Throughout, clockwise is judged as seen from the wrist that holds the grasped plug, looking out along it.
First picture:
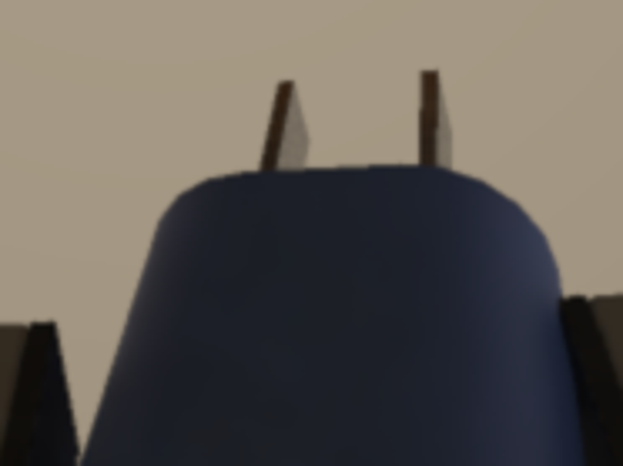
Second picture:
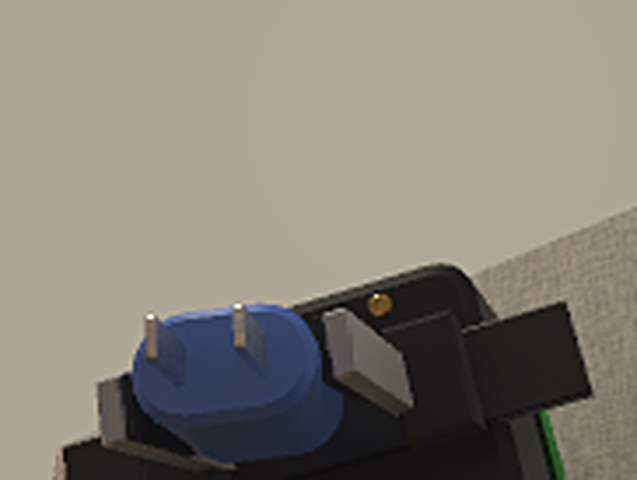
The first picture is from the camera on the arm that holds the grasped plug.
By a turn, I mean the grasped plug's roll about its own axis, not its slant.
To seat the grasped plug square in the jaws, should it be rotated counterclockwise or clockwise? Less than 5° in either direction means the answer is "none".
clockwise
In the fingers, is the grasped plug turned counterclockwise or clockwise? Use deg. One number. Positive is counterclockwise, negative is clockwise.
7
